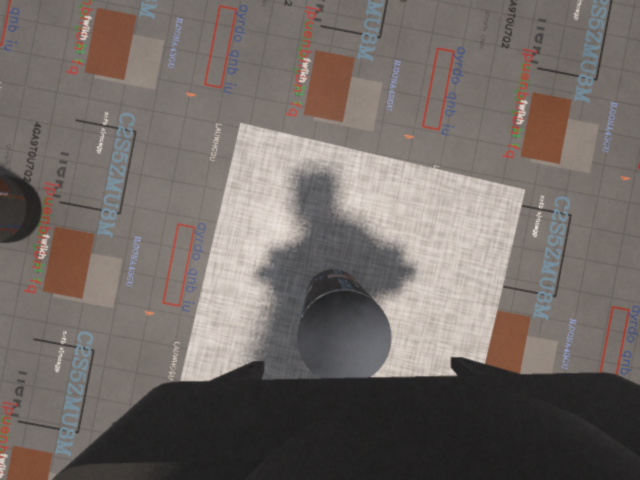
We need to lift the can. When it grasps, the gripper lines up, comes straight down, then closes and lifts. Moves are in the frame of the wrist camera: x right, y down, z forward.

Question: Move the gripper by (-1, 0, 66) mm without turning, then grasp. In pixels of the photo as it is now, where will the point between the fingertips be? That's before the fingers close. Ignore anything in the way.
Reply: (342, 321)

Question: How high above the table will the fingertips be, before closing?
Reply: 116 mm

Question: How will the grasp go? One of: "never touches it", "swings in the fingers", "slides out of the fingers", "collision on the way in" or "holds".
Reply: holds
